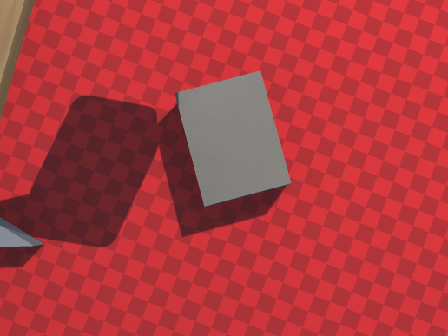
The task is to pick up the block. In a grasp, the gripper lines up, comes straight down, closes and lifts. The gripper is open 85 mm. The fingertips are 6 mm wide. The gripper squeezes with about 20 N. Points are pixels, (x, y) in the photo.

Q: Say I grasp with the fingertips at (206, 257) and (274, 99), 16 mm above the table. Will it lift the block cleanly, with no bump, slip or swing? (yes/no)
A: no
